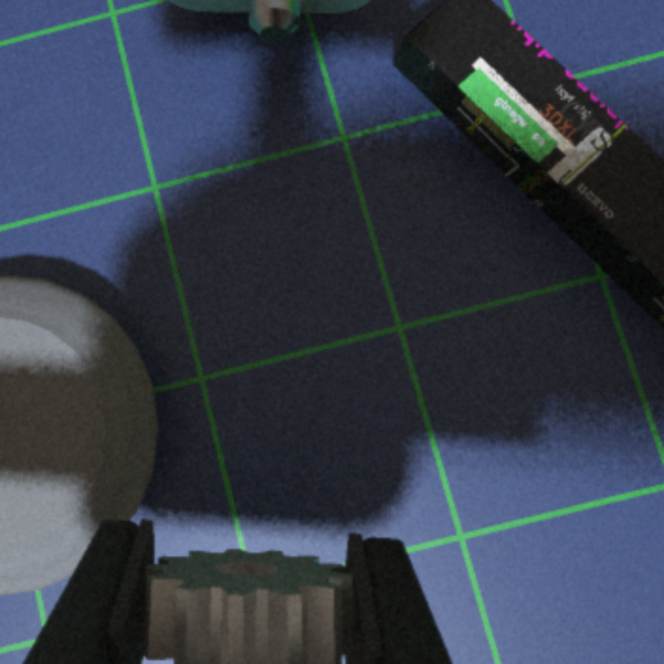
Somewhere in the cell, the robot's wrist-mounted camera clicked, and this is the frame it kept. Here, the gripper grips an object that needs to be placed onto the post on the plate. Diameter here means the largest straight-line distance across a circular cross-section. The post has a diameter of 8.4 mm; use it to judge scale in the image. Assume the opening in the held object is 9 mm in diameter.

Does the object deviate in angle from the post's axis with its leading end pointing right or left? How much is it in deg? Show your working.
Leading end at (247, 568)
10 mm back along its center line: (246, 643)
If it were straight, that would be at (244, 640)
The difference has a component of 2.3 px right
At about 6.91 px/mm, that's 2.3 / 6.91 = 0.3 mm
Its tail end leans asin(0.3 / 10) = 2° that way, so its leading end points left
Answer: 2° left
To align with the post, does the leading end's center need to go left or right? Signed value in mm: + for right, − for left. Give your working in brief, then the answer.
Leading end at (247, 568), post at (273, 33)
Gap along the axis ≈ 84.0 mm
Pushed straight on, it lands at (270, 35)
Its miss has a component of 3.4 px left
Scale that way ≈ 6.06 px/mm
Offset = 3.4 / 6.06 = 0.6 mm
Answer: 0.6
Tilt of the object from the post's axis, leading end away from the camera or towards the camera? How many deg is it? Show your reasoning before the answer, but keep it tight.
If it were straight, the object would be seen about 108° from end-on
It's seen about 101° from end-on
Its tail end leans 108 - 101 = 7° towards the camera, so its leading end points away from the camera
Answer: 7° away
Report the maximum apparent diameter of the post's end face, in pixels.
27
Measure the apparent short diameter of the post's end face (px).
14
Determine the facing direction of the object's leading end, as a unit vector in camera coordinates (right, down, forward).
[0.02, -0.97, 0.24]
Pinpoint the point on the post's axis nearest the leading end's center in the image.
(251, 570)
